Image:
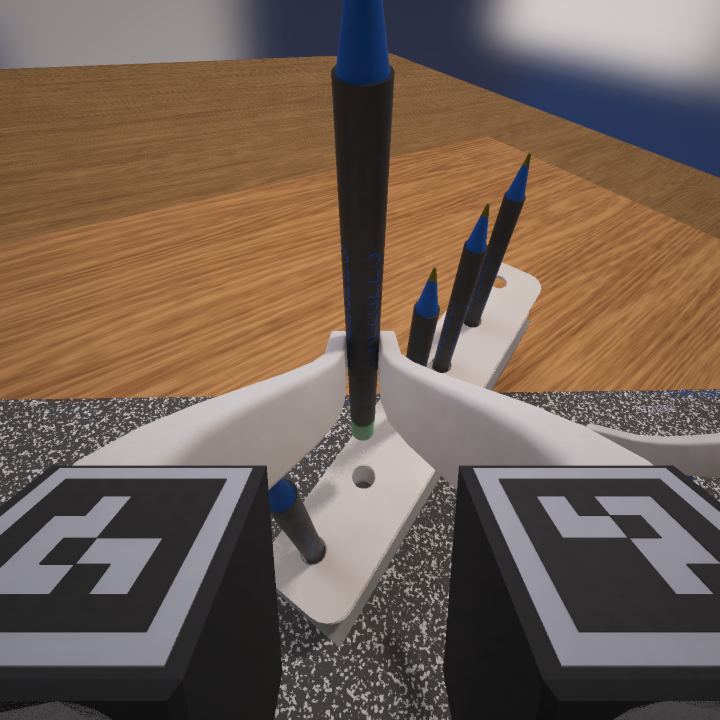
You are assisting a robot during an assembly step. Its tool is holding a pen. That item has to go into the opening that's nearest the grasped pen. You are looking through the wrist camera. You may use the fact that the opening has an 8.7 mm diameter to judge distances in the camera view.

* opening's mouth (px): (363, 476)
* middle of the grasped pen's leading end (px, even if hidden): (362, 431)
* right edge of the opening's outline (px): (374, 476)
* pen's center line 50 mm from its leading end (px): (362, 340)
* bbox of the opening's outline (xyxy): [352, 465, 374, 488]
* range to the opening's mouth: 16.5 cm
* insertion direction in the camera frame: [0.00, 0.57, 0.82]
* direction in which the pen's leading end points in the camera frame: [0.00, 0.57, 0.82]
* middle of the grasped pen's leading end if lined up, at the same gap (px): (363, 444)
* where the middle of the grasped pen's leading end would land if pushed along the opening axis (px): (362, 465)

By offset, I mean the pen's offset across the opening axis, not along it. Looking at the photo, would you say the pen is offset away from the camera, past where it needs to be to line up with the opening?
Yes

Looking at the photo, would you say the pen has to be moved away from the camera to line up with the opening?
No
